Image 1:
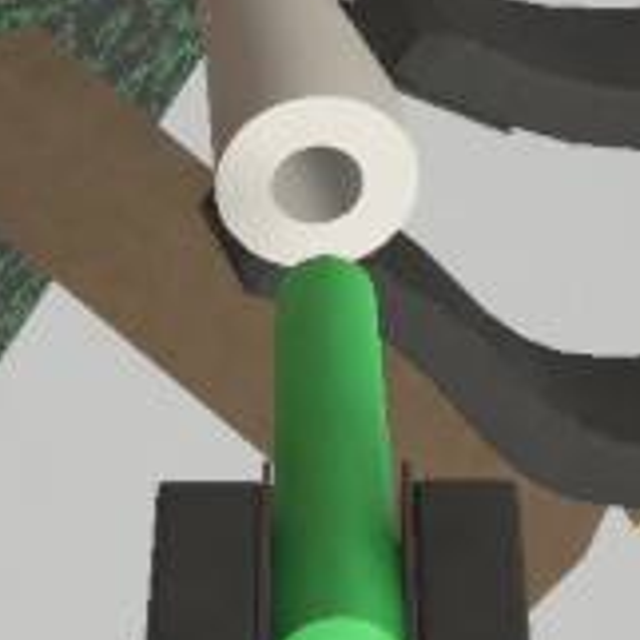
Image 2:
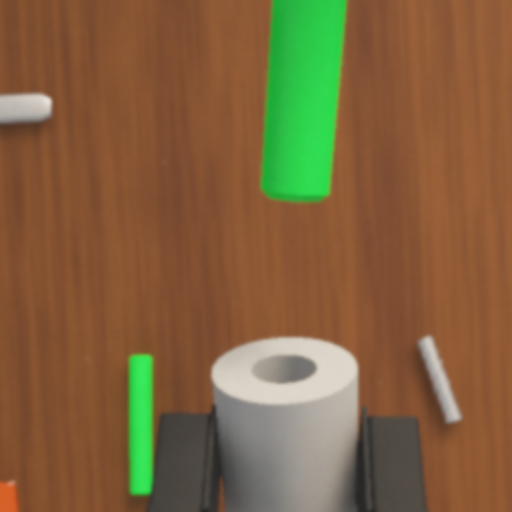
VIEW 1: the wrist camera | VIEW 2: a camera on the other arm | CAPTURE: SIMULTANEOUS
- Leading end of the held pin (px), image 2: (294, 198)
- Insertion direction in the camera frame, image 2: [0.05, 0.84, 0.54]
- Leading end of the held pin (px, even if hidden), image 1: (324, 295)
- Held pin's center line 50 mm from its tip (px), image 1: (337, 592)
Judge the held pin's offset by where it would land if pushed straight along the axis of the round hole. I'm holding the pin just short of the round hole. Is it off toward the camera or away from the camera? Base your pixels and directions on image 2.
It's off away from the camera.
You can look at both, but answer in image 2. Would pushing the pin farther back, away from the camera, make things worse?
Yes
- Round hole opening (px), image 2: (284, 368)
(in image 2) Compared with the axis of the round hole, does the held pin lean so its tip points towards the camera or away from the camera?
Towards
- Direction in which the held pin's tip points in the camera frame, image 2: [-0.07, 0.92, 0.38]
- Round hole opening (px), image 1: (317, 185)
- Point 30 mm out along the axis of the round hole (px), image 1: (344, 360)
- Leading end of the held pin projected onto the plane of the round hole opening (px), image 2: (300, 357)
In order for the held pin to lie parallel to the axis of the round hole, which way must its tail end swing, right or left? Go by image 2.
Left
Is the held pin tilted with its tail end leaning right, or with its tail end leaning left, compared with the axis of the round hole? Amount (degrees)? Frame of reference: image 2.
Right, 7°
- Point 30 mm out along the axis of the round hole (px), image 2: (274, 169)
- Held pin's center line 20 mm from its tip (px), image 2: (306, 43)
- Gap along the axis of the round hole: 24.9 mm
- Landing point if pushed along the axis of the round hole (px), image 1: (303, 154)
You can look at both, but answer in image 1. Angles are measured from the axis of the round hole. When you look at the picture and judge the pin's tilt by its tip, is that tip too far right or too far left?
The tip is too far right.
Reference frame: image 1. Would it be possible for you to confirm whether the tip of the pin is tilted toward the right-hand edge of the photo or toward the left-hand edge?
It is tilted toward the right-hand edge.
